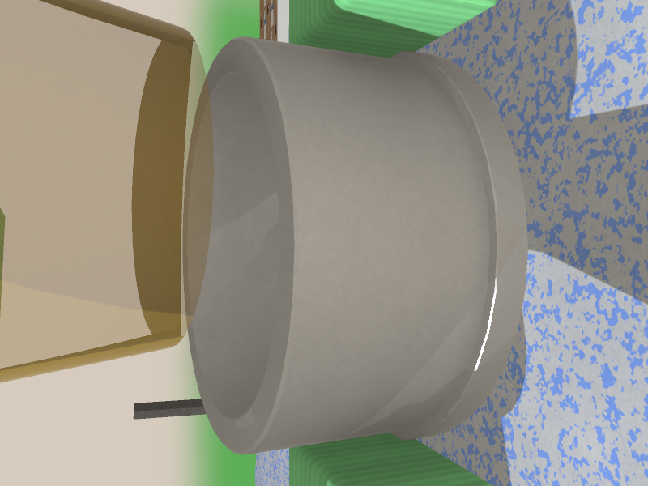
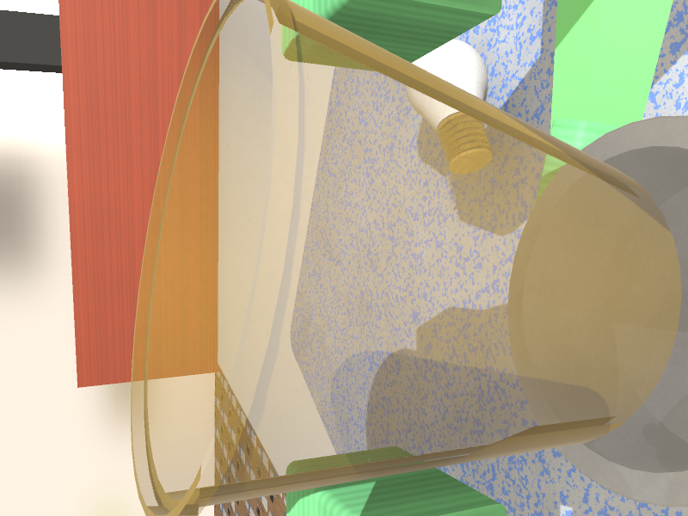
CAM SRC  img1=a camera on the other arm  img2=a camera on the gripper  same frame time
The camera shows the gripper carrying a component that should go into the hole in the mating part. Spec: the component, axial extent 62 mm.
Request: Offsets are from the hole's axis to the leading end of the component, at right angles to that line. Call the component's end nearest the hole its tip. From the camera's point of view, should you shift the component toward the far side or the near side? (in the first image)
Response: The near side

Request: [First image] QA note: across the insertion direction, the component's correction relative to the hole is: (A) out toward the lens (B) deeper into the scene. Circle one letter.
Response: A

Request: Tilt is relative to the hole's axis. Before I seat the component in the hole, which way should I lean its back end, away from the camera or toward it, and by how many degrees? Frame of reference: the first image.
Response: Away from the camera, by 3.4 degrees.

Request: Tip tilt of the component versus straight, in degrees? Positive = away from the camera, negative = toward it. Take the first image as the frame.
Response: +3.4°

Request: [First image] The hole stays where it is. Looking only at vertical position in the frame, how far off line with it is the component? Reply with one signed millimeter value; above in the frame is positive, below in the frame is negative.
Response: +8.2 mm

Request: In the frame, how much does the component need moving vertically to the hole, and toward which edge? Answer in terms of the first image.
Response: 8.2 mm, toward the bottom edge

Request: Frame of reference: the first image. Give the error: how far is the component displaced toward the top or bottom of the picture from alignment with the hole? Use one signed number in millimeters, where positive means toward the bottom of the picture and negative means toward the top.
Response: -8.2 mm
